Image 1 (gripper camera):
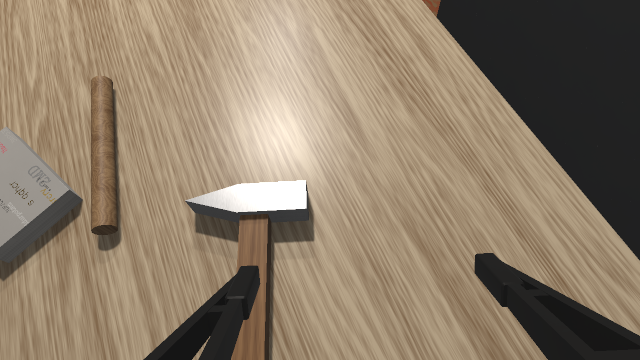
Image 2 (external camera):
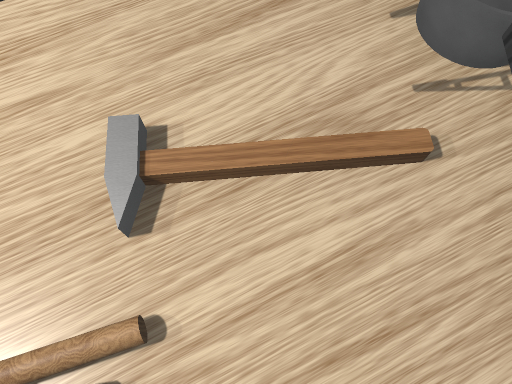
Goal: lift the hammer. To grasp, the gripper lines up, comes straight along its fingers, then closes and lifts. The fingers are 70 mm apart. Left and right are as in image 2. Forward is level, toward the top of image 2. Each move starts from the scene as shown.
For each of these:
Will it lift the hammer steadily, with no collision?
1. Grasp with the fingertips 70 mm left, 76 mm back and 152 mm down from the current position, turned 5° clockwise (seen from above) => Yes
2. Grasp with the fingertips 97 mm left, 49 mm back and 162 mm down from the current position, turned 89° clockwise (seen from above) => Yes
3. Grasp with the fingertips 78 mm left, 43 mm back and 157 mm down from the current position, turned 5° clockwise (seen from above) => No
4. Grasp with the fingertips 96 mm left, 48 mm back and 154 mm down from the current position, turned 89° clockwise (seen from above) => Yes
